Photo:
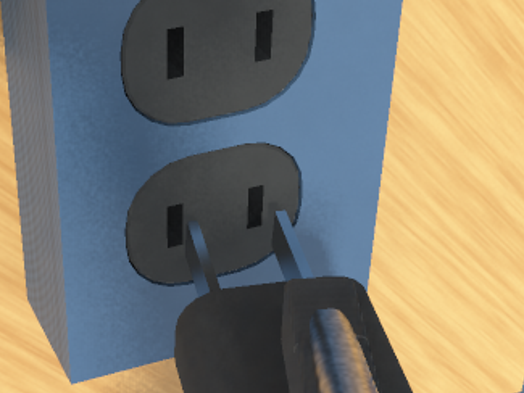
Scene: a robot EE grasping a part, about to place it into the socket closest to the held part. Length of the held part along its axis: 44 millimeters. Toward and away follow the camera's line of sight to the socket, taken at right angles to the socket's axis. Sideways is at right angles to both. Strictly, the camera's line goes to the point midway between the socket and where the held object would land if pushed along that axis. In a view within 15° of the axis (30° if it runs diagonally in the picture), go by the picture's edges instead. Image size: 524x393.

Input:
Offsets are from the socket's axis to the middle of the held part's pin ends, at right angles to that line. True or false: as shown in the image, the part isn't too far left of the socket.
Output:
True
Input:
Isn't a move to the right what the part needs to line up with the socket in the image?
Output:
No
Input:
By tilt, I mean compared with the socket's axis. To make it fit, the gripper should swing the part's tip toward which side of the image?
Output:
Left
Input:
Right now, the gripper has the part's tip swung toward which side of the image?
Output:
Right
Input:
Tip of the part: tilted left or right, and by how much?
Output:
Right by 12°
